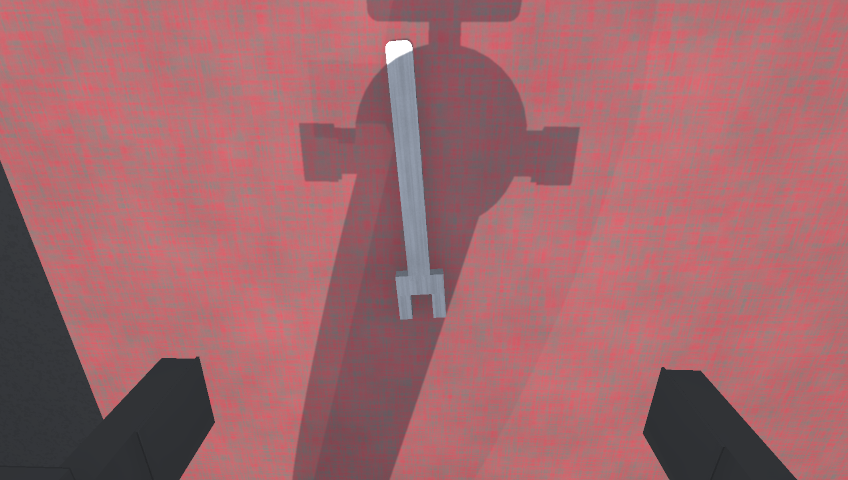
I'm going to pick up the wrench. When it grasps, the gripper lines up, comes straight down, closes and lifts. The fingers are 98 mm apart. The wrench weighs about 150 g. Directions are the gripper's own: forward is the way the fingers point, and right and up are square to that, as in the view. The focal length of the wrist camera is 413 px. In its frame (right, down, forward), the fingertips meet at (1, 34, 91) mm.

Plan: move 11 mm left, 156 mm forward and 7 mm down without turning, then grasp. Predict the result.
It's held firmly, and lifts cleanly.

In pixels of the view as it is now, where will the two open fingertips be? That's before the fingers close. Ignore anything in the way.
(327, 205) and (497, 208)

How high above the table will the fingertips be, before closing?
5 mm

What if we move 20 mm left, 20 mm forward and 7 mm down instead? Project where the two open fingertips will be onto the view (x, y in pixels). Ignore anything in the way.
(176, 356) and (535, 365)

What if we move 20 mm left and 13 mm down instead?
(132, 432) and (550, 443)

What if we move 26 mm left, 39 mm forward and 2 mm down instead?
(188, 303) and (504, 309)

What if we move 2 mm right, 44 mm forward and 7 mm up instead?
(281, 272) and (594, 279)

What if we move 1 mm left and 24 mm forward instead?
(250, 327) and (606, 335)

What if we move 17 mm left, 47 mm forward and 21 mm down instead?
(237, 340) and (520, 346)

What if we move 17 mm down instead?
(220, 445) and (635, 456)
